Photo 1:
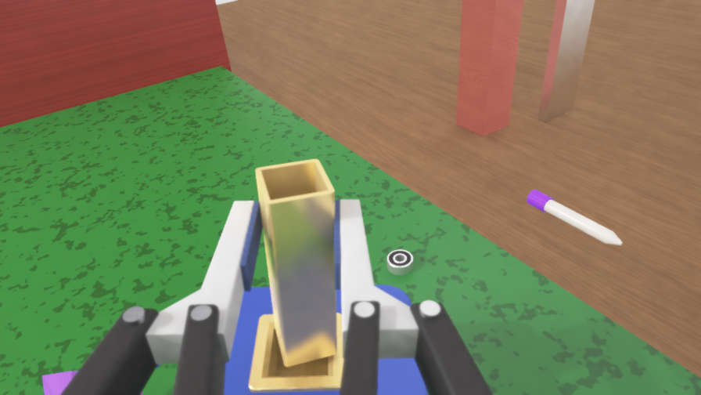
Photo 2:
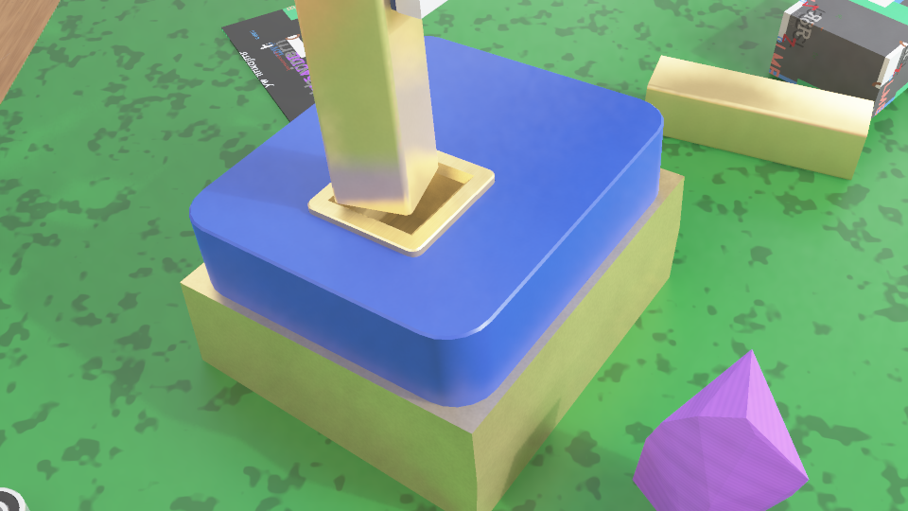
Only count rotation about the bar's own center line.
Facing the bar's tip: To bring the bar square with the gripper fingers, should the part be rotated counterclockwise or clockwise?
Counterclockwise
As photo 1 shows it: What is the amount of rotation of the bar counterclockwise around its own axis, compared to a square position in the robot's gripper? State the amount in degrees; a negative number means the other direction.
+16
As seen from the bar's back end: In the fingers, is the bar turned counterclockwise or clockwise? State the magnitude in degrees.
Counterclockwise, 16°
